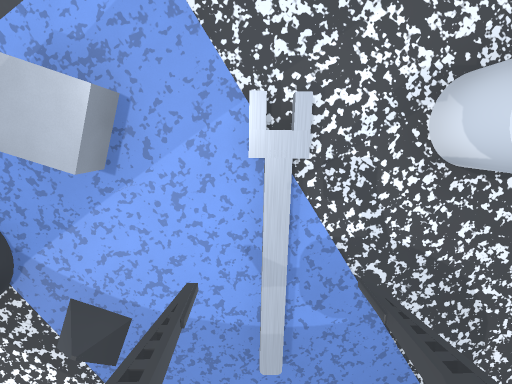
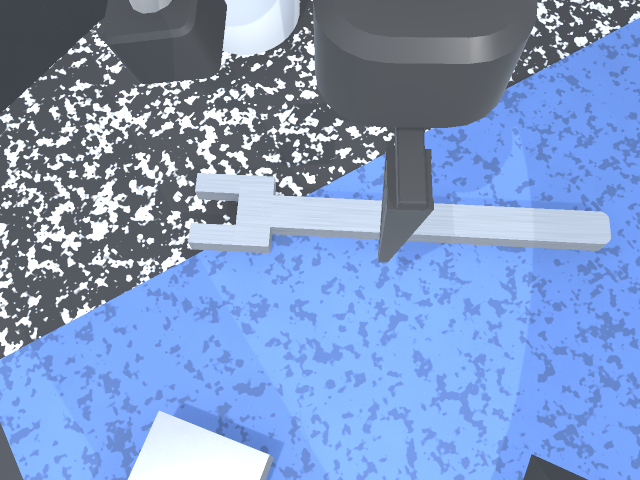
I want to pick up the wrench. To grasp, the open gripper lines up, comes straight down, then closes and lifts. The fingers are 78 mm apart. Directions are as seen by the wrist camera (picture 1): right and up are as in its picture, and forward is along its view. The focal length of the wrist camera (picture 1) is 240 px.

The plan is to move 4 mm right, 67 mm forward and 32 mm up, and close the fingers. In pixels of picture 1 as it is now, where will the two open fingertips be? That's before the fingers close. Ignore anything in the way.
(224, 210) and (325, 208)

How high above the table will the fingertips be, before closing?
5 mm

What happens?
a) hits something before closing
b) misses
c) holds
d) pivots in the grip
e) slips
c

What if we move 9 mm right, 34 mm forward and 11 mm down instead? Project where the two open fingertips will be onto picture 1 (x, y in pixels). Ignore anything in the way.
(225, 282) and (348, 279)

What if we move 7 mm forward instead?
(201, 281) and (351, 277)

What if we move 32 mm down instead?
(197, 352) and (357, 348)

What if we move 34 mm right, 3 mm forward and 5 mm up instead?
(267, 275) and (423, 271)

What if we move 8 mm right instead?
(213, 286) and (373, 282)

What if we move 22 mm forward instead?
(207, 271) and (341, 268)

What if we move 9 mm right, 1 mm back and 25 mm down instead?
(215, 339) and (376, 335)
